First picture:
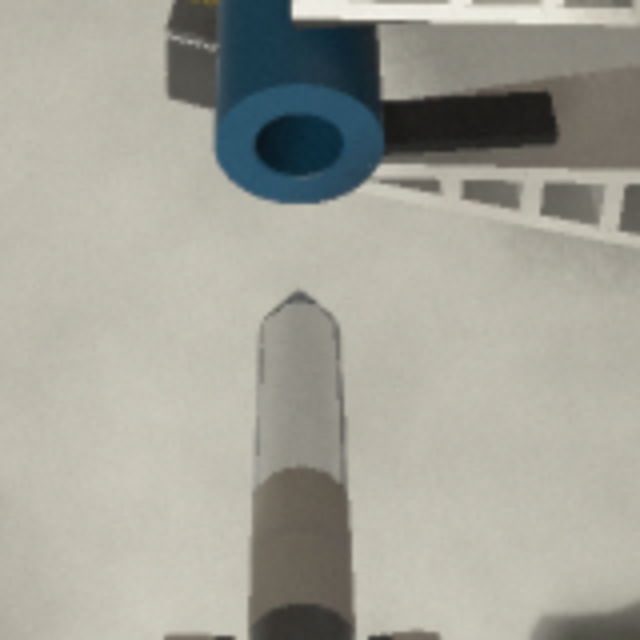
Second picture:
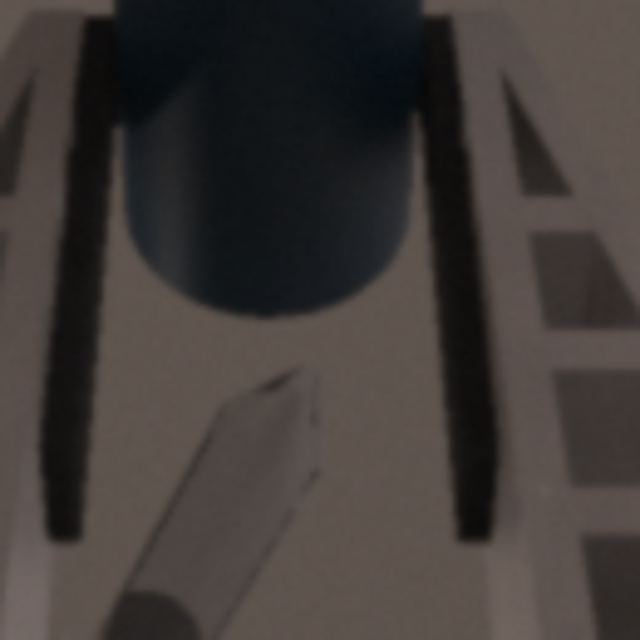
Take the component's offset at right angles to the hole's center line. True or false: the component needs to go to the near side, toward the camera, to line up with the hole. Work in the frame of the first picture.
True

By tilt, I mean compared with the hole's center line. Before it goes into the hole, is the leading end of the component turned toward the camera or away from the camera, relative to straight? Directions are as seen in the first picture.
away
